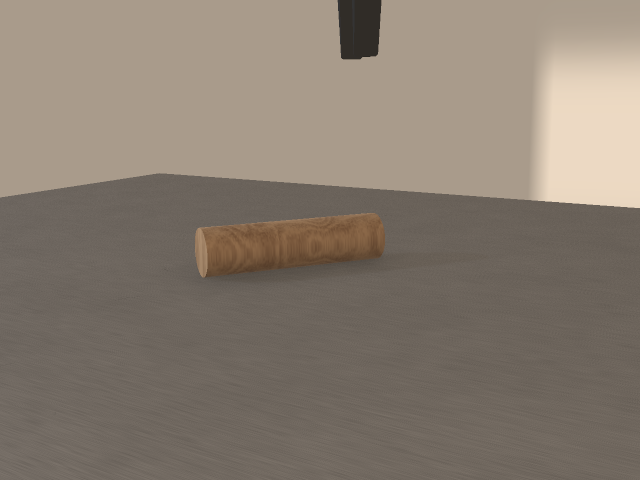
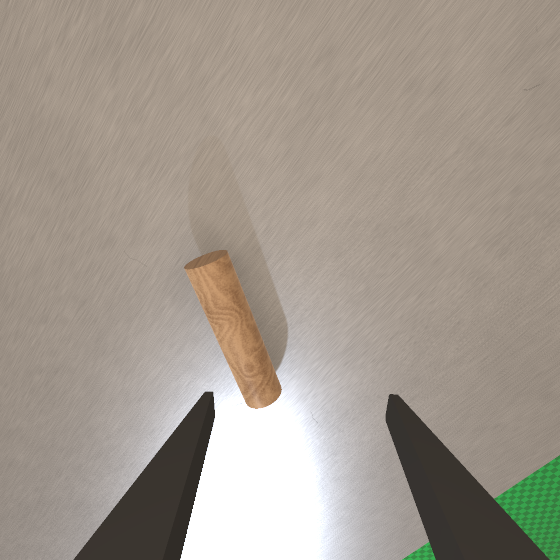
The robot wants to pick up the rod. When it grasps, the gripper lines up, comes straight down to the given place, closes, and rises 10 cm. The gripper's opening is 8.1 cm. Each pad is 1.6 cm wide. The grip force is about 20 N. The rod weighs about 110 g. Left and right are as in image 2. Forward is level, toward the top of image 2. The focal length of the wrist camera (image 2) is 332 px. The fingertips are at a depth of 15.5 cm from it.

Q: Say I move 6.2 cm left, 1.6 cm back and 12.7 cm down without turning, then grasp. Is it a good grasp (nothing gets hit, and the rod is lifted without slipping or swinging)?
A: No.

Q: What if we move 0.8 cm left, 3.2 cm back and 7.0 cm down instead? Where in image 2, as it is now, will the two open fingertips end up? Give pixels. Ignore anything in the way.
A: (225, 367) and (340, 369)

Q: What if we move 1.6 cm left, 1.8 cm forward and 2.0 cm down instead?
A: (188, 347) and (348, 349)
